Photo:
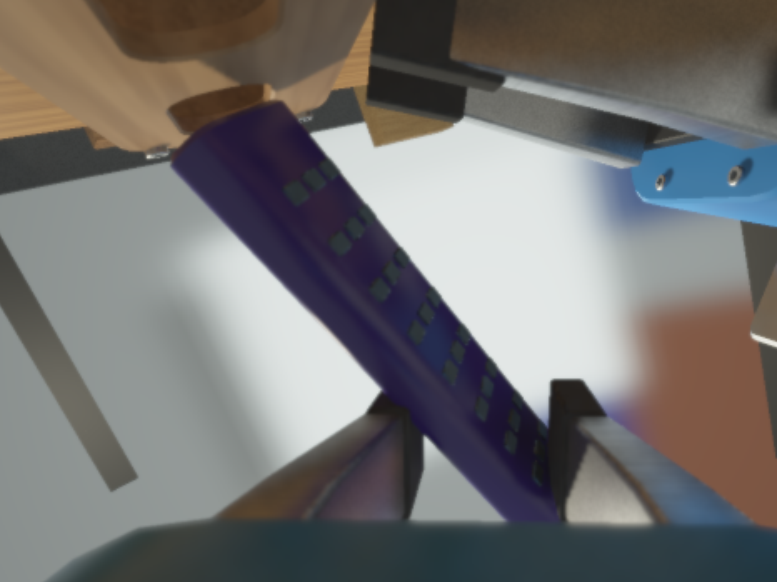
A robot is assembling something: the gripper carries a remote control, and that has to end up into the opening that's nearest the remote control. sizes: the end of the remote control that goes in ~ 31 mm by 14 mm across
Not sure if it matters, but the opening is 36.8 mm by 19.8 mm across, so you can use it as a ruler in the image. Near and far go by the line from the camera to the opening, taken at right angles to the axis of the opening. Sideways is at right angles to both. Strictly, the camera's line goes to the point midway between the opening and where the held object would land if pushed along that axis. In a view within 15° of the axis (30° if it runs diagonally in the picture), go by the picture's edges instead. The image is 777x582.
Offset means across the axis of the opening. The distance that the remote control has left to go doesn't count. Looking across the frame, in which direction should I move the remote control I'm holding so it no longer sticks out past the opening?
To the right.

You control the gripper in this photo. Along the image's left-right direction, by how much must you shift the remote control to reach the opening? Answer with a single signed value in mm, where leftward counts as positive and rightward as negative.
-0.7 mm

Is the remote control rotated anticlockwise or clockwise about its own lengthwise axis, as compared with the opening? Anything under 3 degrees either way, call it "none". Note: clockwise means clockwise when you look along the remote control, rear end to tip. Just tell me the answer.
anticlockwise

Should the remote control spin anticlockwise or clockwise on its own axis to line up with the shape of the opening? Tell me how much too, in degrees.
40 degrees clockwise

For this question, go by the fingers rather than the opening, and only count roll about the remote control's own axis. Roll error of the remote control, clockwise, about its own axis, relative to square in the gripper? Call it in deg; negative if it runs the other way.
-11

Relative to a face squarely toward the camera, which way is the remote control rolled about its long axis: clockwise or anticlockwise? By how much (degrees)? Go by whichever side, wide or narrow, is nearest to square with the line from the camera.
35 degrees anticlockwise

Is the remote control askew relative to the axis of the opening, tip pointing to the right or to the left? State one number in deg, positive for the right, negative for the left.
-20

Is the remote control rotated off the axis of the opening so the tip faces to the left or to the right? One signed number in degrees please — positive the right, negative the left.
-20

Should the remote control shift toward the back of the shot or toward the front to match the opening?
Toward the back

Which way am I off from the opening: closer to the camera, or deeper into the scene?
Closer to the camera.
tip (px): [227, 126]
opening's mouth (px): [225, 112]
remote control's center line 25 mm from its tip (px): [317, 230]
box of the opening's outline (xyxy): [169, 85, 272, 134]
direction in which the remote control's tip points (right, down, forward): [-0.57, -0.73, -0.38]
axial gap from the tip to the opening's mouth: 5.5 mm
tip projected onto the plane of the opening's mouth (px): [214, 96]
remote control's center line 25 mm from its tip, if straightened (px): [279, 250]
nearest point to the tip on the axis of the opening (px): [236, 138]
